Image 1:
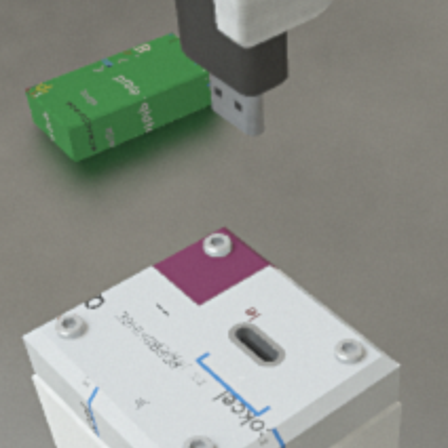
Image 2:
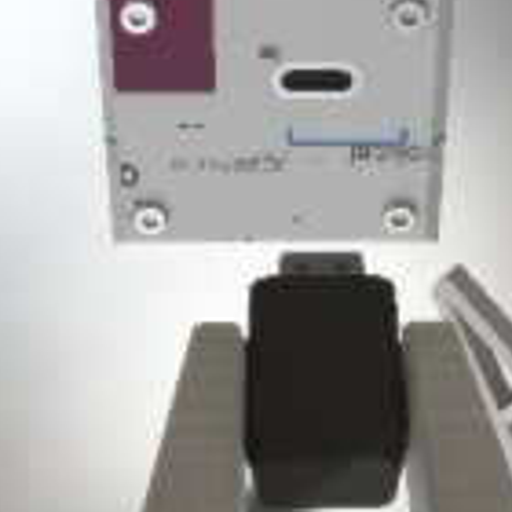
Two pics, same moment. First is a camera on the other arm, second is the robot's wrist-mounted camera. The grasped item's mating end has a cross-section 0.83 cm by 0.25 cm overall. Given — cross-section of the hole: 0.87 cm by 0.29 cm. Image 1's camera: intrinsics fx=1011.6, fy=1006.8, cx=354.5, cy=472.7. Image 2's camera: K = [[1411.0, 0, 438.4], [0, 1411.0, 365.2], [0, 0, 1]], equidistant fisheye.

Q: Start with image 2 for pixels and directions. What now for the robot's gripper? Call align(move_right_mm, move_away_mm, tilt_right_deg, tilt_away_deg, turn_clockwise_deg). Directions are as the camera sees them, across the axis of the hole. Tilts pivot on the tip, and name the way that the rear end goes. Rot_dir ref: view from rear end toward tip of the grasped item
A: align(-0.2, 0.0, 0, 0, 0)
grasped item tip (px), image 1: (238, 120)
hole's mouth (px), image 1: (256, 344)
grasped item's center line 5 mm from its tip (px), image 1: (235, 81)
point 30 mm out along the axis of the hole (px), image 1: (242, 177)
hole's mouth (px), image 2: (316, 81)
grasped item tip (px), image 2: (321, 259)
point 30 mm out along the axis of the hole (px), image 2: (318, 213)
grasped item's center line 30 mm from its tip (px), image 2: (326, 468)
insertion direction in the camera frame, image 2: [-0.08, -0.62, 0.78]
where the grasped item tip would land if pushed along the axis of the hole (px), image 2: (318, 81)
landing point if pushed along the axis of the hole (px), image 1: (257, 345)
